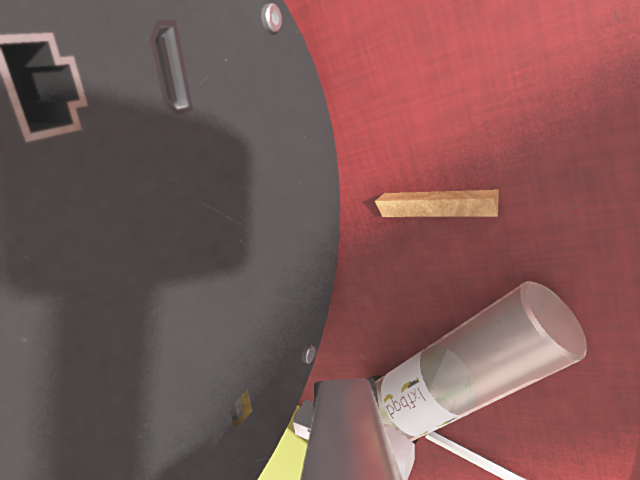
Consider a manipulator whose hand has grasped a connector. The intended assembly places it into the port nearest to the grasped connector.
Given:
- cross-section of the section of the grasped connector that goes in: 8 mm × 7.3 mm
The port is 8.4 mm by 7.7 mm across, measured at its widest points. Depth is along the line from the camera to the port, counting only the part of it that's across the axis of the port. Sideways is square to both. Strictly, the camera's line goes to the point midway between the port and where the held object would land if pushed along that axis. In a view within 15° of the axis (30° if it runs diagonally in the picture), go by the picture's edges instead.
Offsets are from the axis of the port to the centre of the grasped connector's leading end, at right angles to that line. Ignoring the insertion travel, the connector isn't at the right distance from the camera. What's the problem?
It's too far from the camera.

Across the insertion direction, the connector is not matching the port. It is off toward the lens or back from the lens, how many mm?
Back from the lens, 13 mm.

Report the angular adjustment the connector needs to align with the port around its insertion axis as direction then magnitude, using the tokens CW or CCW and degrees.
CW 7

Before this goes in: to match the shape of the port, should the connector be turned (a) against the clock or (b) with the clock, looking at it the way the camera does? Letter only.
b

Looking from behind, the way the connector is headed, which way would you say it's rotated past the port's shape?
Counterclockwise.

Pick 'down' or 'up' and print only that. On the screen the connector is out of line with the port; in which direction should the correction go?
down

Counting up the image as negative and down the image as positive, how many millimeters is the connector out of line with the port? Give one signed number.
-4 mm

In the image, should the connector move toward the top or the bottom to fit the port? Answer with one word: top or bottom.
bottom
